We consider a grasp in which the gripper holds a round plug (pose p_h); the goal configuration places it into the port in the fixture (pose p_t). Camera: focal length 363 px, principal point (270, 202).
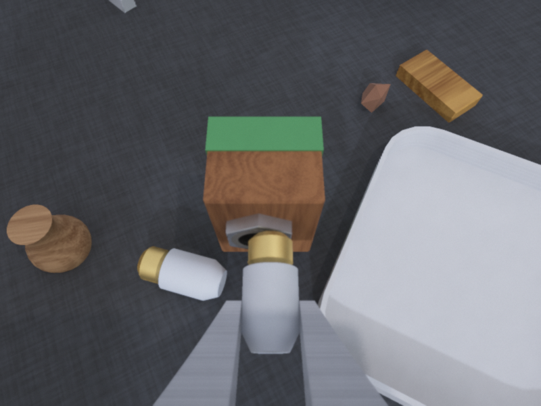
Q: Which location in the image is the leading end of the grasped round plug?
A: (270, 236)

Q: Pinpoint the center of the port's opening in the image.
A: (259, 240)

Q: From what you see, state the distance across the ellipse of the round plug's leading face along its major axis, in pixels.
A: 30 px

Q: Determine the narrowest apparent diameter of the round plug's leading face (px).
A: 11 px

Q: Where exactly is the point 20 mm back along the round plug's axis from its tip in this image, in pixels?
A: (270, 285)

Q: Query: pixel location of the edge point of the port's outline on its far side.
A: (259, 247)

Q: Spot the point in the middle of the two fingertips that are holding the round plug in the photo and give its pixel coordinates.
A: (270, 307)

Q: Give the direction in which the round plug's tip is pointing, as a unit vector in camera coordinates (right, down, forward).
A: [0.00, -0.90, 0.43]

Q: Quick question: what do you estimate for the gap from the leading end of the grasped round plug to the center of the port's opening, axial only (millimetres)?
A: 2 mm

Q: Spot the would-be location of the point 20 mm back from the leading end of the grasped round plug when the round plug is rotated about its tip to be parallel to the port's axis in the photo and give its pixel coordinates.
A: (270, 285)

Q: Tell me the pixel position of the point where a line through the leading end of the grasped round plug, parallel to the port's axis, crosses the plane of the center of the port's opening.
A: (270, 232)

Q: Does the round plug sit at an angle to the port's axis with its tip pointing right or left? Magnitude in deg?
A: 0.0°

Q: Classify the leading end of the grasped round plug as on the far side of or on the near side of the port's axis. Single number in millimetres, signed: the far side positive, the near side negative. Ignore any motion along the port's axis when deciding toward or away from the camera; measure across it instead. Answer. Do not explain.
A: -9

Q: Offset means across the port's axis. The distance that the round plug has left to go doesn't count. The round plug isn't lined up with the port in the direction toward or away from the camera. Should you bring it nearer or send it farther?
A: Farther

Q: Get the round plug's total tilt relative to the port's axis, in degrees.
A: 0.0°
